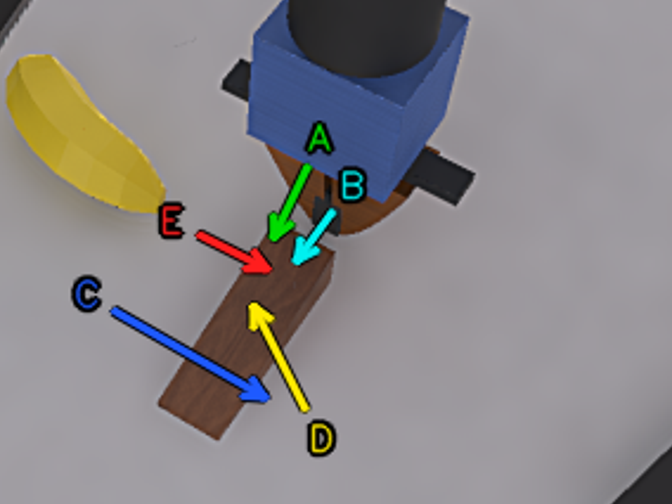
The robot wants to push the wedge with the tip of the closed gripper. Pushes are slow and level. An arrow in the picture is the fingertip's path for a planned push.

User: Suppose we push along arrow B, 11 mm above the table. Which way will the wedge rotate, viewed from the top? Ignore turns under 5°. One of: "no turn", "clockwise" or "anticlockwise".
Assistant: no turn

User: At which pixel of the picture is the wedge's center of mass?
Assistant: [261, 312]

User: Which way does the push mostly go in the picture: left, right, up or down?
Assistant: down
